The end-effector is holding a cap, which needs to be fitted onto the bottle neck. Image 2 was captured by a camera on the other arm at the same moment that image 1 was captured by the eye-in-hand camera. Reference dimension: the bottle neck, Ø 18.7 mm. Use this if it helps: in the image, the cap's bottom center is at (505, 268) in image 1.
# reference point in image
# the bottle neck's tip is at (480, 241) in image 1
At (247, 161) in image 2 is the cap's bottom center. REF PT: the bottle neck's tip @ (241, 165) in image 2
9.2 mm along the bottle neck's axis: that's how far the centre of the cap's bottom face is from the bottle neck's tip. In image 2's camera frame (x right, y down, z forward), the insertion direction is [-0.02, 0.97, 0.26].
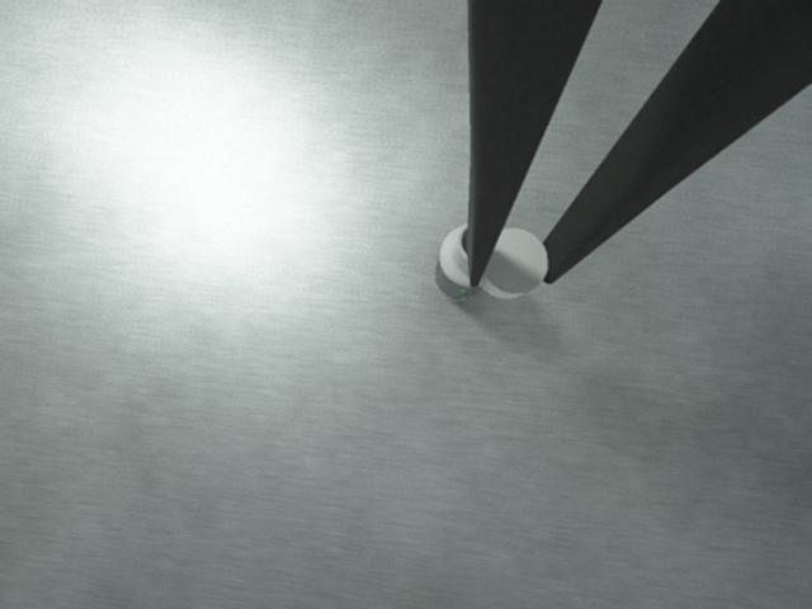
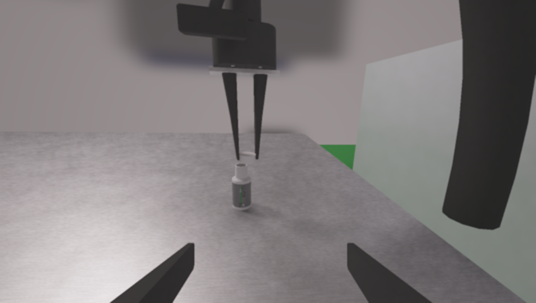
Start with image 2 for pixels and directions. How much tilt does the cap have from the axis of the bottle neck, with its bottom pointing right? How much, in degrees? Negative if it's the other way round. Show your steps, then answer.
Bottom at (247, 161)
10 mm back along its center line: (247, 155)
If it were straight, that would be at (247, 154)
The difference has a component of 0.4 px right
At about 0.71 px/mm, that's 0.4 / 0.71 = 0.6 mm
Its tail end leans asin(0.6 / 10) = 3° that way, so its bottom points left
So: -3
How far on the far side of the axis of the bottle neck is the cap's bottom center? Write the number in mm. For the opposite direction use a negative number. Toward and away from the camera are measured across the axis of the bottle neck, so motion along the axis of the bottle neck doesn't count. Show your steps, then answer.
Image 2: bottom at (247, 161), bottle neck at (241, 165)
Image 1: bottom at (505, 268), bottle neck at (480, 241)
Let g be the gap along the axis, d the offset away from image 2's camera, and s the offset to the right in image 2
s ≈ 8.4 mm
In image 2 it looks 4.6 mm out along the axis: 0.95 g + 0.32 d = 4.6
In image 1 it looks -3.9 mm out along the axis: 0.33 g + 0.84 d + 0.43 s = -3.9
Solving: g = 9.1 mm, d = -12.5 mm
So: -12.5
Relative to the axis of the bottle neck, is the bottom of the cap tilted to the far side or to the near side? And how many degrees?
0°
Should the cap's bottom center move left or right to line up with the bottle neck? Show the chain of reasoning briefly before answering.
Bottom at (247, 161), bottle neck at (241, 165)
Gap along the axis ≈ 9.2 mm
Pushed straight on, it lands at (247, 167)
Its miss has a component of 5.8 px right
Scale that way ≈ 0.69 px/mm
Offset = 5.8 / 0.69 = 8.4 mm
So: left
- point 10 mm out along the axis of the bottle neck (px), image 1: (484, 233)
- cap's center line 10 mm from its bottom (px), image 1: (513, 261)
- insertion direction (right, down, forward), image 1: [0.02, 0.13, 0.99]
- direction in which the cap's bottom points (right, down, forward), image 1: [-0.03, 0.12, 0.99]
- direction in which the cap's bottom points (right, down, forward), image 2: [-0.08, 0.96, 0.26]
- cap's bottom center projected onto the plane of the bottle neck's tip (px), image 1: (499, 273)
